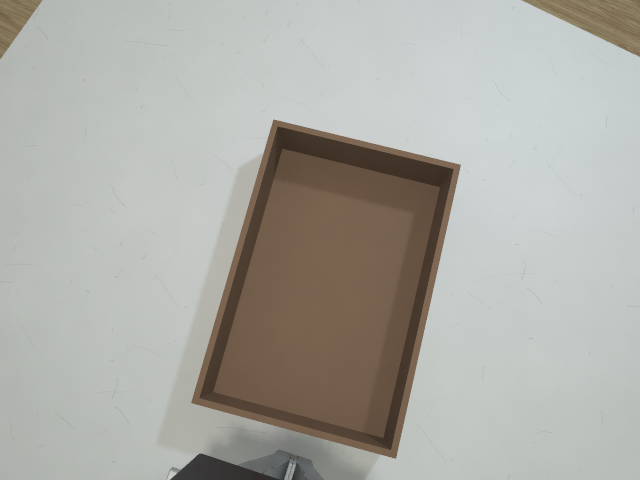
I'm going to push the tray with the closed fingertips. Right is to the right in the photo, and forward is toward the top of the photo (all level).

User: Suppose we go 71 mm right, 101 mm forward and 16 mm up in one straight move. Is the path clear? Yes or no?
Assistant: No
